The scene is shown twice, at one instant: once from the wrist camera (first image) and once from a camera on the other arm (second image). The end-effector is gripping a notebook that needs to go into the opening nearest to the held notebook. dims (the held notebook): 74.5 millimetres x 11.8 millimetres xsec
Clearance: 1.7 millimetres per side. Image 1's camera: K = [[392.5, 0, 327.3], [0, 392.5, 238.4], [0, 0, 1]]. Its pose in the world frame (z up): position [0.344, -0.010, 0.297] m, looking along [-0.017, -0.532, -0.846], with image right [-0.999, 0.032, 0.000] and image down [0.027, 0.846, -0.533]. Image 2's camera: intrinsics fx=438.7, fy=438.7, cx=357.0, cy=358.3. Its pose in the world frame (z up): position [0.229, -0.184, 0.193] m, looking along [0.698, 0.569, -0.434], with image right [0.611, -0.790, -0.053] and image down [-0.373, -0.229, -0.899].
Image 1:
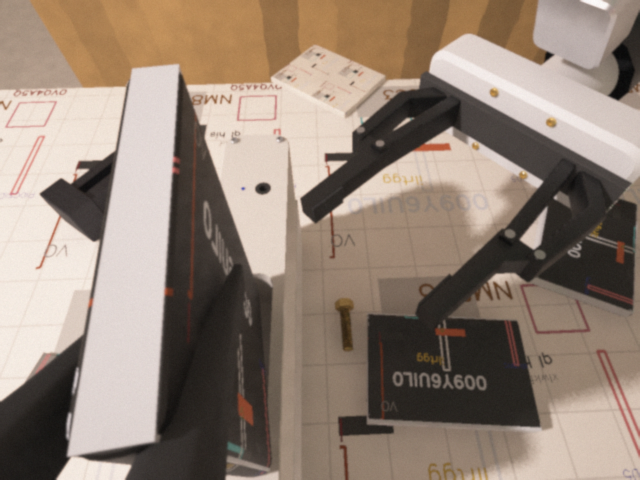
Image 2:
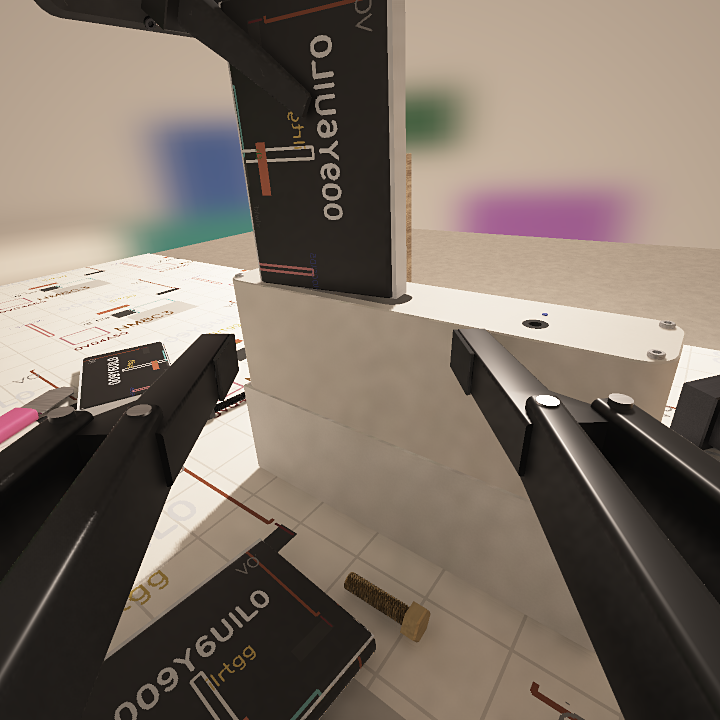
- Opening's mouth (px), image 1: (250, 358)
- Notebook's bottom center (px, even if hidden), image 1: (250, 369)
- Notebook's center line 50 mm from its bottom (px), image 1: (221, 326)
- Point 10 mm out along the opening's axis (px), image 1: (246, 351)
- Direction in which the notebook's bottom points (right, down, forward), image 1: [0.00, 0.53, 0.85]
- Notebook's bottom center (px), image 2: (327, 286)
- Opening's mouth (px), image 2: (335, 288)
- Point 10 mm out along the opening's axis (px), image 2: (333, 266)
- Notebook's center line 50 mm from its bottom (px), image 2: (317, 168)
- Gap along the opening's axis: 0.2 mm
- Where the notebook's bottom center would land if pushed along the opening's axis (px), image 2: (327, 286)
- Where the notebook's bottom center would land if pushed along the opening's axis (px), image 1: (250, 369)
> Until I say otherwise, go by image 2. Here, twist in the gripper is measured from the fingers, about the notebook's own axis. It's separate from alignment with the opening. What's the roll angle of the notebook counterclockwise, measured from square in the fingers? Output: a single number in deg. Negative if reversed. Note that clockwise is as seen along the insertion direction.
9
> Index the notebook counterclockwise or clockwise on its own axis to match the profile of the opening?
Clockwise
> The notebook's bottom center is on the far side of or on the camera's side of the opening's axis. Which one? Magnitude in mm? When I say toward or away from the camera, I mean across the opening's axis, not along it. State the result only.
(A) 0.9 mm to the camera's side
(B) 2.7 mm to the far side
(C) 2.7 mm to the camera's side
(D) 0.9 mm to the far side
B
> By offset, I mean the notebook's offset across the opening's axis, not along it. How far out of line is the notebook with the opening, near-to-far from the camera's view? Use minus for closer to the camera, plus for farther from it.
+2.7 mm
